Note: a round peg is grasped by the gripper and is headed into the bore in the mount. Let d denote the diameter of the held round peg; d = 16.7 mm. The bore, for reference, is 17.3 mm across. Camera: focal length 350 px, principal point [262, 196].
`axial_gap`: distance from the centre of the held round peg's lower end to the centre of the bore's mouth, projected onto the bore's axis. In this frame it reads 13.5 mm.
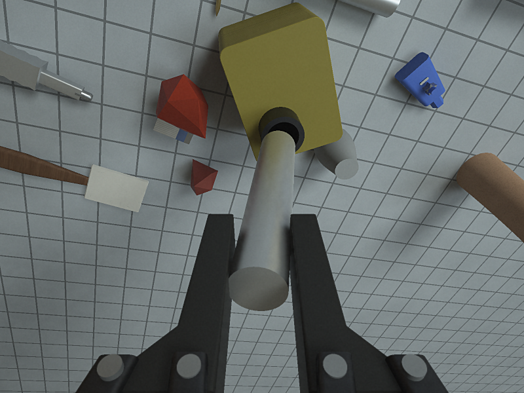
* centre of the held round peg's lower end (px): [278, 146]
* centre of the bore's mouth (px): [283, 137]
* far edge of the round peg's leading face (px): [282, 161]
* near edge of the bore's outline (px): [278, 123]
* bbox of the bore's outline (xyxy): [266, 122, 299, 151]
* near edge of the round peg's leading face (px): [273, 131]
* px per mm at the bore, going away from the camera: 1.7
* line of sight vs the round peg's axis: 24°
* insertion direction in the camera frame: [-0.12, -0.59, 0.80]
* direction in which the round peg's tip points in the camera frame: [0.10, -0.53, 0.84]
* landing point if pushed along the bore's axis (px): [274, 134]
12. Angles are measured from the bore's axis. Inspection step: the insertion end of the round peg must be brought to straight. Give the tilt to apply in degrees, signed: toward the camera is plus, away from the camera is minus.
8°
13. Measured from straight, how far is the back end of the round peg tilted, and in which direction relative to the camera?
8°, toward the camera
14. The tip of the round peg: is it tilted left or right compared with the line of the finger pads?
right
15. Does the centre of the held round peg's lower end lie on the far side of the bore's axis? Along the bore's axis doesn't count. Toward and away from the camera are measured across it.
no
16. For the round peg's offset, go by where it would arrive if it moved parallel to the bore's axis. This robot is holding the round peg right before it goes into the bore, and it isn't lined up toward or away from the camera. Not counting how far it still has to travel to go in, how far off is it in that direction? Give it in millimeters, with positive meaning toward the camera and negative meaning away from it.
+3.3 mm
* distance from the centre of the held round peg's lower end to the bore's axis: 5.1 mm
